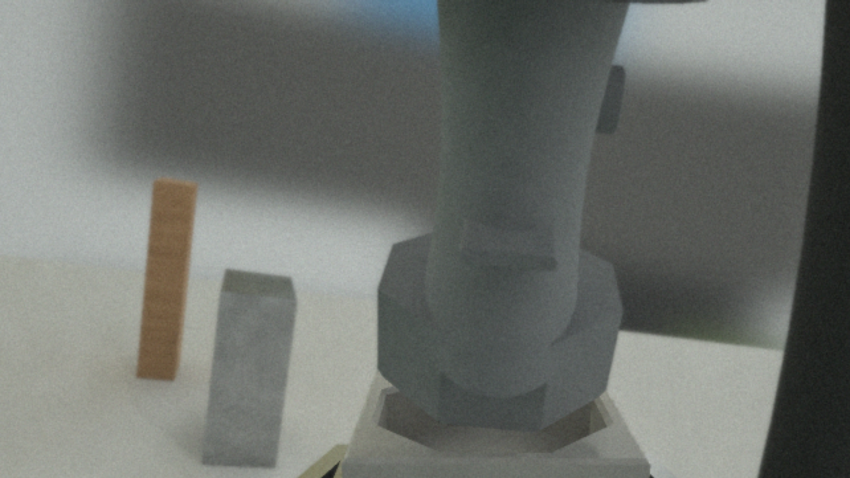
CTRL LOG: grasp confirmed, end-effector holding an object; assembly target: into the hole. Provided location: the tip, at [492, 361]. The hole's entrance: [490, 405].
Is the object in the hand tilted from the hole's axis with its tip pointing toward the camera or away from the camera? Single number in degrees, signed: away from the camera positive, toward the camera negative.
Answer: +18

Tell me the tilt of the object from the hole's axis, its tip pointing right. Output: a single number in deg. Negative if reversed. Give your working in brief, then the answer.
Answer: Tip at [492, 361]
30 mm back along its center line: [527, 30]
If it were straight, that would be at [497, 26]
The difference has a component of 27.6 px right
At about 12.52 px/mm, that's 27.6 / 12.52 = 2.2 mm
Its tail end leans asin(2.2 / 30) = 4° that way, so its tip points left
Answer: -4

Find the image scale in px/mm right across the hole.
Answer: 10.2

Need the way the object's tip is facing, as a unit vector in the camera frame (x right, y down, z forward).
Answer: [-0.07, 0.84, 0.54]

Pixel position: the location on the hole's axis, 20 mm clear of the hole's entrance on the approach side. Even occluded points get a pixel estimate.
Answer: [494, 198]

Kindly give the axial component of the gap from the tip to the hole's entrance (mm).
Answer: 4.5

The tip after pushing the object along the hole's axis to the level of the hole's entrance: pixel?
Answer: [491, 405]
